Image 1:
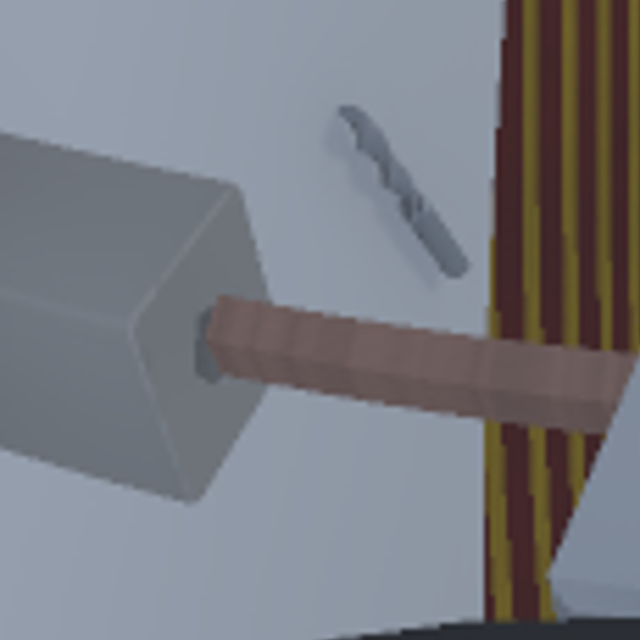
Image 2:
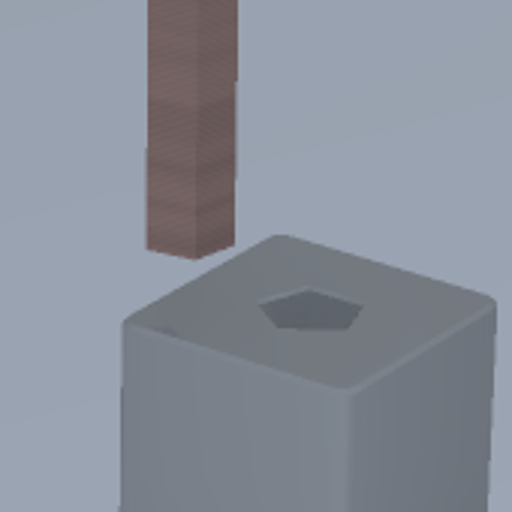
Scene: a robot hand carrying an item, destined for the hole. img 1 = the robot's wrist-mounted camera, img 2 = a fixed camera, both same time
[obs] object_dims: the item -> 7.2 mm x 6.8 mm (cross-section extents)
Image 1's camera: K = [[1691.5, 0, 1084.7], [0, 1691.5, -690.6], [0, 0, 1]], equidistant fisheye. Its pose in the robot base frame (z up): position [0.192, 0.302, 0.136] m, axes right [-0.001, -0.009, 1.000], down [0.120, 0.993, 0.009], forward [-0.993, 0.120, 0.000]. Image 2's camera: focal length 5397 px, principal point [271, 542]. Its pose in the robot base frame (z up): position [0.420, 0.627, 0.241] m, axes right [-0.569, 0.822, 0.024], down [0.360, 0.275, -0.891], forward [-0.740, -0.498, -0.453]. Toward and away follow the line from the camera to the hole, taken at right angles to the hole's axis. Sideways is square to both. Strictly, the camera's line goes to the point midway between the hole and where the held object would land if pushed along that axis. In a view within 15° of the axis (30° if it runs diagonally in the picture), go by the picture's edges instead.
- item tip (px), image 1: [225, 331]
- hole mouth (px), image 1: [216, 344]
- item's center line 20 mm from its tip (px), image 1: [446, 369]
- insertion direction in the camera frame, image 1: [-1.00, -0.01, 0.00]
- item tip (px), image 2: [188, 242]
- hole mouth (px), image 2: [311, 309]
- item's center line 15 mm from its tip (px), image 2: [190, 67]
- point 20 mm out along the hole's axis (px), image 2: [317, 79]
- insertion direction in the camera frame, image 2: [-0.02, 0.89, 0.45]
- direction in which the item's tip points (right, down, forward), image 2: [-0.02, 0.90, 0.44]
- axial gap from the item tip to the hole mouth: 6 mm
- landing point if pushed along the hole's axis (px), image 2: [187, 309]
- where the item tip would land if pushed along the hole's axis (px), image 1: [166, 318]
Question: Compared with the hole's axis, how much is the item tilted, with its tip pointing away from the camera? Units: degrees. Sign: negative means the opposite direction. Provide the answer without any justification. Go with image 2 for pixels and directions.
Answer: -1
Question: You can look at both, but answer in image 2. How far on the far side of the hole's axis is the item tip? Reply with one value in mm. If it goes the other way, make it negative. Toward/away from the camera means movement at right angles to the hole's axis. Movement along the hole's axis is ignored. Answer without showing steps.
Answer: -1
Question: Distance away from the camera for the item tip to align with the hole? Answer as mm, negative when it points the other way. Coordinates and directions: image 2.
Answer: 1
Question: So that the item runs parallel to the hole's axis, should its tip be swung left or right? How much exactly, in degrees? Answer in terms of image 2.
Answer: 0°
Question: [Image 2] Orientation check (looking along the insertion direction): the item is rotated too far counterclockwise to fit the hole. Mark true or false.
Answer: False
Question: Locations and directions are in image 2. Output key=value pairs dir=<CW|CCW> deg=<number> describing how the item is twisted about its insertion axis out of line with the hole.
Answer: dir=CW deg=28
